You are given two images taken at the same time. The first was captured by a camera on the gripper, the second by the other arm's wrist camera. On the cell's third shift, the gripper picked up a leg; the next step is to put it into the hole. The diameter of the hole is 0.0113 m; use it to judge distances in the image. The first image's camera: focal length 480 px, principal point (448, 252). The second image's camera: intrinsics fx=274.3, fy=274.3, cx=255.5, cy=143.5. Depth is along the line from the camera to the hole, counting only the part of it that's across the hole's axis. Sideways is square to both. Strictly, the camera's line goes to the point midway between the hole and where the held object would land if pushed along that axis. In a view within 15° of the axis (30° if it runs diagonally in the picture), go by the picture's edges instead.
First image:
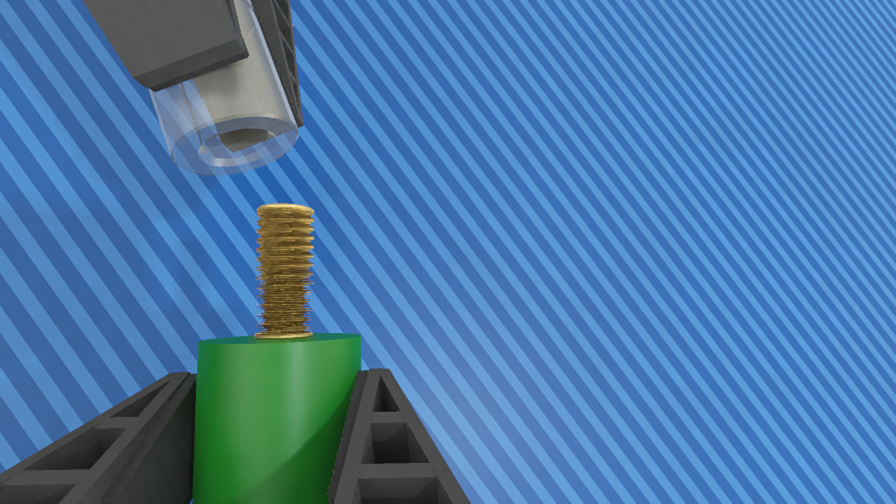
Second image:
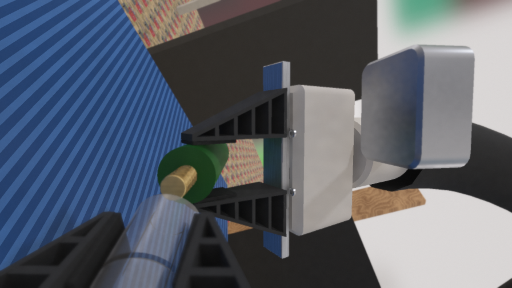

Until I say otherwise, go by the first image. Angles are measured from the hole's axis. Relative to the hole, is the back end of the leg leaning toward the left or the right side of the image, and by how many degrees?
Toward the left side, 19 degrees

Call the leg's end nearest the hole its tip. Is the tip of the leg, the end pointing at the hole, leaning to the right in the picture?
Yes

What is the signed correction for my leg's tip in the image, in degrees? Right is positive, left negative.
-19°

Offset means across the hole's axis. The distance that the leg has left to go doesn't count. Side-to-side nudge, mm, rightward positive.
-4.1 mm

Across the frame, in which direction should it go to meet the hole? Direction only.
left

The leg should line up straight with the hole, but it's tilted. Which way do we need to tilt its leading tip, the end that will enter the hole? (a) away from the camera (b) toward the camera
a

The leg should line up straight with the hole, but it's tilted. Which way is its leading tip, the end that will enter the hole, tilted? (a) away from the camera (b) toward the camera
b

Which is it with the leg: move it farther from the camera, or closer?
Move it closer to the camera, 0.9 mm.

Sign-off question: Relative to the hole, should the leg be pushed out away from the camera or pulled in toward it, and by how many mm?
In toward the camera, 0.9 mm
